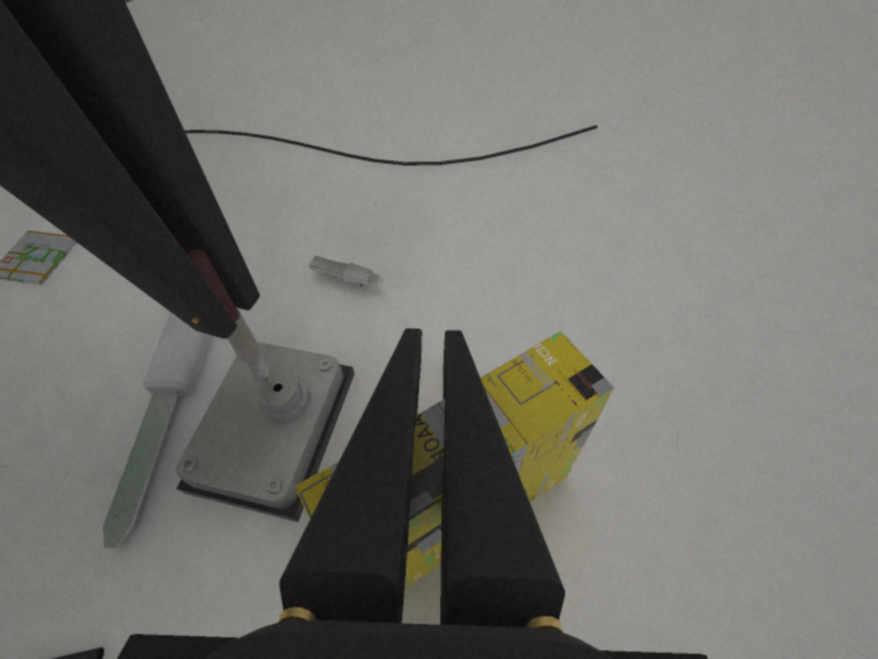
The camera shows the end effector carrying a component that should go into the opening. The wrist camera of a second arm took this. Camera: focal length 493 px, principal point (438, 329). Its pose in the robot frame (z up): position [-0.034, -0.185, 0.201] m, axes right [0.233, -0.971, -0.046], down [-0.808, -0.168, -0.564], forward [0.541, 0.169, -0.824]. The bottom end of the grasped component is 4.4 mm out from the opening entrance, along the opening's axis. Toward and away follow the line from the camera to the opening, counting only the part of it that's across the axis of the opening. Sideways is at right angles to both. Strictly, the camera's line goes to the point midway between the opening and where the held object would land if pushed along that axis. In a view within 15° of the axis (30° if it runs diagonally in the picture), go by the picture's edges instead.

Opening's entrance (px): (277, 387)
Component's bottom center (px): (264, 379)
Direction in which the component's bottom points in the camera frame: [-0.04, 0.54, 0.84]
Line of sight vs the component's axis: 32 degrees
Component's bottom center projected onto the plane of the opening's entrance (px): (268, 384)
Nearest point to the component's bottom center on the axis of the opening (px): (274, 382)

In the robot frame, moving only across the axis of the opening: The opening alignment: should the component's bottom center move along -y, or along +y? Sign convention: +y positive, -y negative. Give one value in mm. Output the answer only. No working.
-5

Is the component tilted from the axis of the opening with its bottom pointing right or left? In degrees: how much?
3 degrees left

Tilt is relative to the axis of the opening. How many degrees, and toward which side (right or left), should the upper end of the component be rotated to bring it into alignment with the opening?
3° to the left

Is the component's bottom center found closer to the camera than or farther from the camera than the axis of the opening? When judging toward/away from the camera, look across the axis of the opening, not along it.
Farther

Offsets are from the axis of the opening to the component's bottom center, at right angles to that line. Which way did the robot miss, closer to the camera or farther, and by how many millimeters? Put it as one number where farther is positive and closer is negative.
+4 mm

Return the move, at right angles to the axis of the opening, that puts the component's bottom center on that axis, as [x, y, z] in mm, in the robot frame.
[-0.4, -4.5, 0.0]

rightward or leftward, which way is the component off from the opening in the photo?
leftward

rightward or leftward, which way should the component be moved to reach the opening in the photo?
rightward

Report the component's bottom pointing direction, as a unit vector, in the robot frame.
[0.00, 0.09, -1.00]

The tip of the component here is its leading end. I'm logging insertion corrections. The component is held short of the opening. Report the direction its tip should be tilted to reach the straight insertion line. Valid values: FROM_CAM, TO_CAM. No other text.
TO_CAM

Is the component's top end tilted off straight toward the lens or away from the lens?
Toward the lens, 4 degrees.
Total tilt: 5 degrees
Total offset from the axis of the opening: 5 mm
